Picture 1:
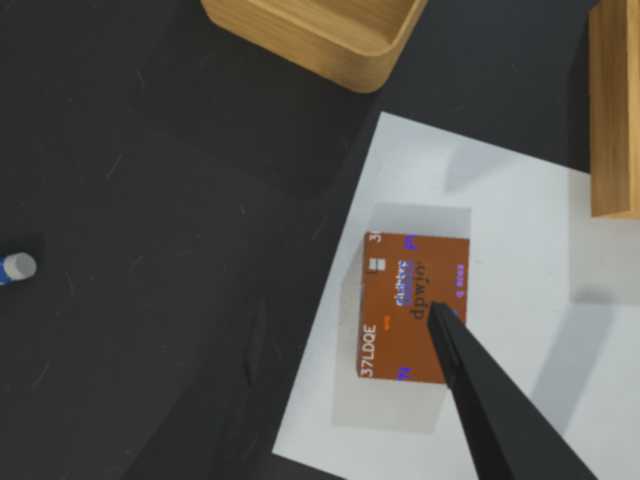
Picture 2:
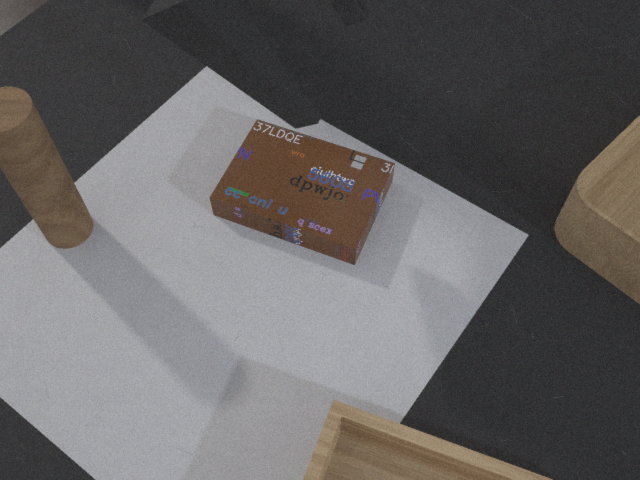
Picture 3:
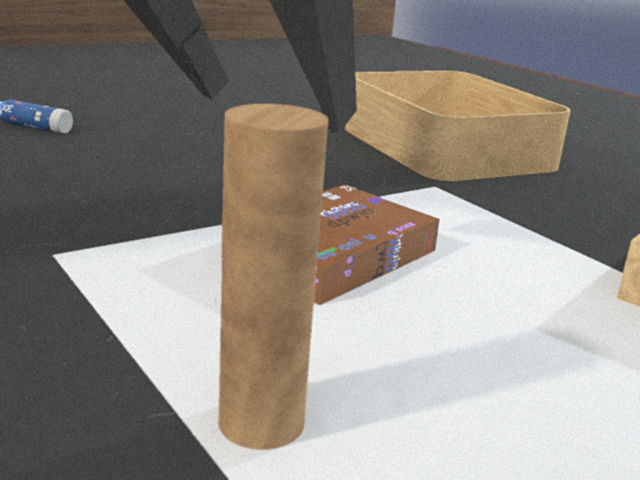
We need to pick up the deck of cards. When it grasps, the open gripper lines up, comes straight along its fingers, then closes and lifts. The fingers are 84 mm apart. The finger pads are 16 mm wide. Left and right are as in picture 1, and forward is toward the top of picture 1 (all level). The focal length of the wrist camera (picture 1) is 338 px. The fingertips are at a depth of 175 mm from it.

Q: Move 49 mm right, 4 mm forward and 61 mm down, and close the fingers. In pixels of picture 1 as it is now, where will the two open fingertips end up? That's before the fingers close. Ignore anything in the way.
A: [351, 291] and [473, 293]

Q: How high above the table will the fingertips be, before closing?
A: 10 mm

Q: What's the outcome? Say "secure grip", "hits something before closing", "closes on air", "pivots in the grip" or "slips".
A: secure grip

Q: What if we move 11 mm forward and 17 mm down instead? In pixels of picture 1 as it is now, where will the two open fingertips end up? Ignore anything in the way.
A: [271, 287] and [419, 289]

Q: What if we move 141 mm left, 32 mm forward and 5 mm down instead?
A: [14, 249] and [164, 251]

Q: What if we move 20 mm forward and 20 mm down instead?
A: [272, 270] and [417, 272]
